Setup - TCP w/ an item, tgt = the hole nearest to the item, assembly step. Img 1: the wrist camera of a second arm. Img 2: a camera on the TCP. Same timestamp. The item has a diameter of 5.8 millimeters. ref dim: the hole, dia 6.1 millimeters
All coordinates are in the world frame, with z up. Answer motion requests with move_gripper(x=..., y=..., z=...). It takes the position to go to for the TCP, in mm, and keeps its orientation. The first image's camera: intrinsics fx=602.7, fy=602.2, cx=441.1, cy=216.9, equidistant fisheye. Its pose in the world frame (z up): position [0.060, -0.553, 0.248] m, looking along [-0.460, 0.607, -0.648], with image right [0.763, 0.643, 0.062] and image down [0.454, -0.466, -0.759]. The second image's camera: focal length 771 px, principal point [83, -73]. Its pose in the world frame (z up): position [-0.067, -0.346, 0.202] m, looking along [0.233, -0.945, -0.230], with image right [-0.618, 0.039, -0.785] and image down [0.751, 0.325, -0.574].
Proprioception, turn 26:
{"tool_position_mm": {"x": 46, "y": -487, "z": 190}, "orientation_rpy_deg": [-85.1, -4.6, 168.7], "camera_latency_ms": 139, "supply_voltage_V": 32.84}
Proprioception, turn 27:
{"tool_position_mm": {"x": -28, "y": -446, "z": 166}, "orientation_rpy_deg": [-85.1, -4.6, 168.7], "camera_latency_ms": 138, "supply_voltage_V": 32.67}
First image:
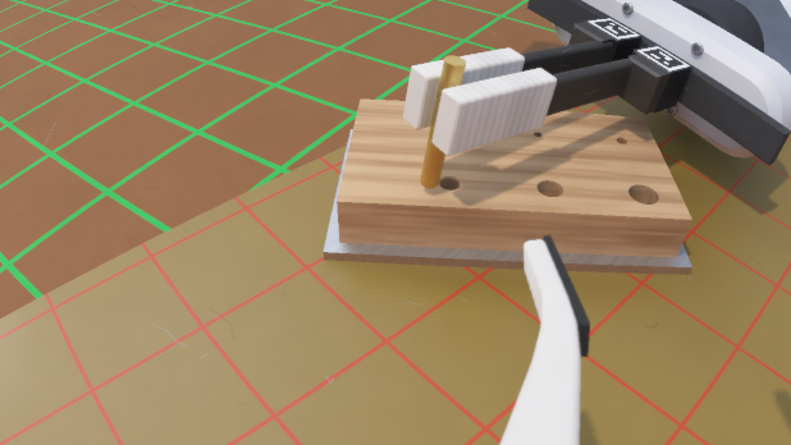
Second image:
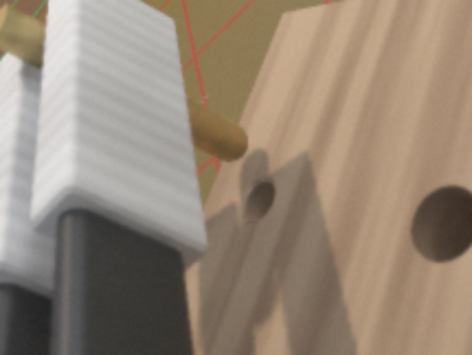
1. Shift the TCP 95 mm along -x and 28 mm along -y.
move_gripper(x=-123, y=-474, z=166)
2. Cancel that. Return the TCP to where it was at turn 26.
move_gripper(x=46, y=-487, z=190)
